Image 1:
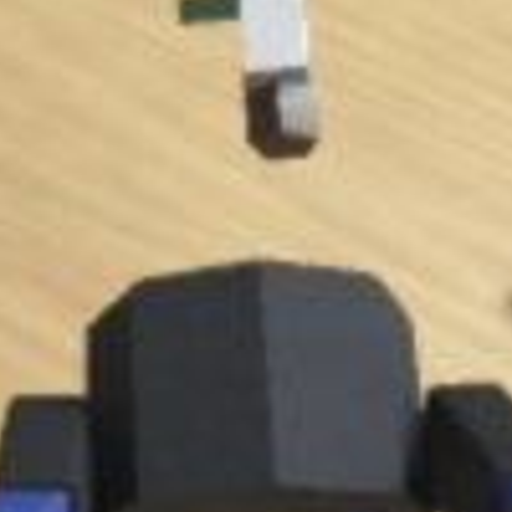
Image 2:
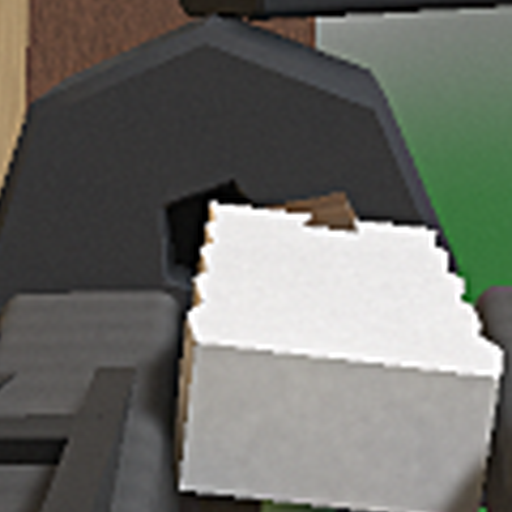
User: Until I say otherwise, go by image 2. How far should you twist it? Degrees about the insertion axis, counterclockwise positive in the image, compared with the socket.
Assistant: +9
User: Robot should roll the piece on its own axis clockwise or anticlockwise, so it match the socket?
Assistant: anticlockwise
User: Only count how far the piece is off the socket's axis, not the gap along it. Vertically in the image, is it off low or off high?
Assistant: High
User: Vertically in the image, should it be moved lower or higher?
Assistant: Lower
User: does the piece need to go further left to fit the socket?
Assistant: yes
